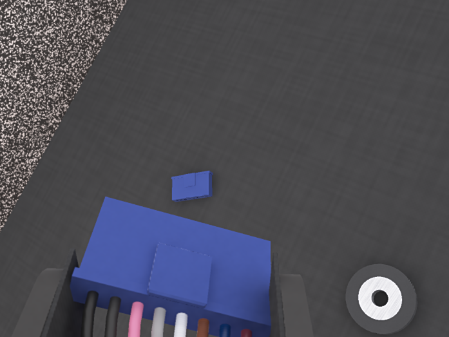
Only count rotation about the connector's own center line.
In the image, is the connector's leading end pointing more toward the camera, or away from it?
away
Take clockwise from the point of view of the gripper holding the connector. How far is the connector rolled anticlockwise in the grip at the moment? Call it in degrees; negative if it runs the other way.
-16
